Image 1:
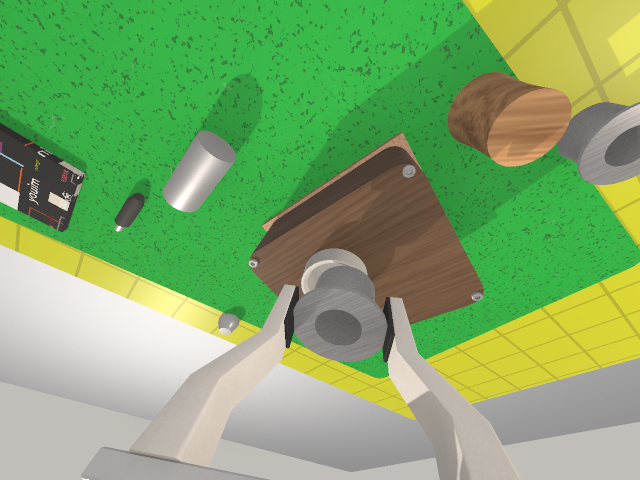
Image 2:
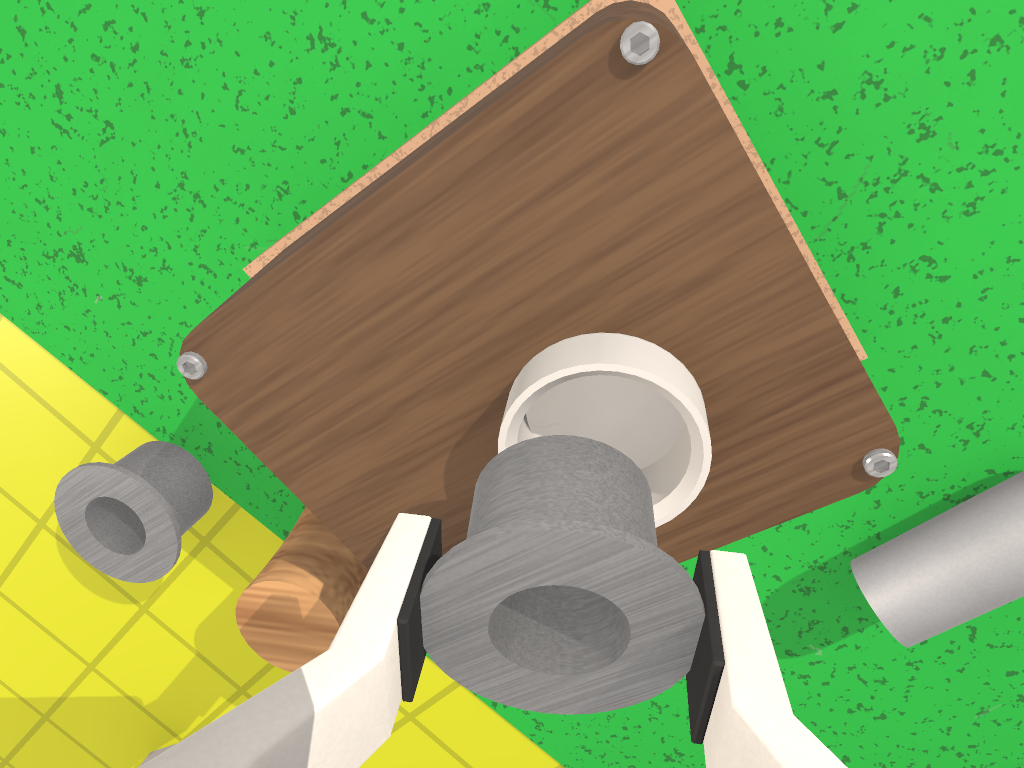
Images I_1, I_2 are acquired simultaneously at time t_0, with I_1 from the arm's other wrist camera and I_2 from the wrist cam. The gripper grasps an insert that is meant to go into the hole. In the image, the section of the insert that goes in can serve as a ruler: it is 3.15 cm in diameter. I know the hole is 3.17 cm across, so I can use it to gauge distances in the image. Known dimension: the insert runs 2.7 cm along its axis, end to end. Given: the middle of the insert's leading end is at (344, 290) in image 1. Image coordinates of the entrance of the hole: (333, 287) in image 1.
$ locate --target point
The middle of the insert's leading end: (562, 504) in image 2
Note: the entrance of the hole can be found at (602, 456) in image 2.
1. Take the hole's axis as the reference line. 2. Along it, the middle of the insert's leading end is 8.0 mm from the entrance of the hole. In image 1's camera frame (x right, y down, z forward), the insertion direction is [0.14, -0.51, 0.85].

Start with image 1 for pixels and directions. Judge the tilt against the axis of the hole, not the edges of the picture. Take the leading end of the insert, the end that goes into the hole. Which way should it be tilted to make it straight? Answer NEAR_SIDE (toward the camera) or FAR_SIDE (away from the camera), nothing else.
NEAR_SIDE

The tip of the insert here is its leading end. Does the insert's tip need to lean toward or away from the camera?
It needs to lean toward the camera.

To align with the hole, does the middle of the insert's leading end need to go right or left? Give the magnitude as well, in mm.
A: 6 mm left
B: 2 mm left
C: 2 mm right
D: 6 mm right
A

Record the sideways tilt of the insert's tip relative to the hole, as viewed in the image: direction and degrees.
Right, 4°

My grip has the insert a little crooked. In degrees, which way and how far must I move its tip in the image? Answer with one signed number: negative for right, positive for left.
4°

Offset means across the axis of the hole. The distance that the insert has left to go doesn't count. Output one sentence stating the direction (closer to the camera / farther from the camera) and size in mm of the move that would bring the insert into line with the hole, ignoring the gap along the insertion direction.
Move it 6 mm farther from the camera.

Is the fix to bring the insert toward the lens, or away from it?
Away from the lens, 6 mm.

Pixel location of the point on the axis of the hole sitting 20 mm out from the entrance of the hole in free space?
(330, 313)

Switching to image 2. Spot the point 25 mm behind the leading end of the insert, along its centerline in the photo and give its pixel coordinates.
(559, 622)

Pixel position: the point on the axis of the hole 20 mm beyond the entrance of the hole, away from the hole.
(598, 530)

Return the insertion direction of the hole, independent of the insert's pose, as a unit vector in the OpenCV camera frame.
[0.14, -0.51, 0.85]

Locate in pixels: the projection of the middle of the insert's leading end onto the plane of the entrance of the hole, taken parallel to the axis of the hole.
(565, 476)

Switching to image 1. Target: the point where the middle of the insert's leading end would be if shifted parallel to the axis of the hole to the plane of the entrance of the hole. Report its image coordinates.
(345, 281)

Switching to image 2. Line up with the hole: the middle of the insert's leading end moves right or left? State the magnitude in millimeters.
right, 6 mm
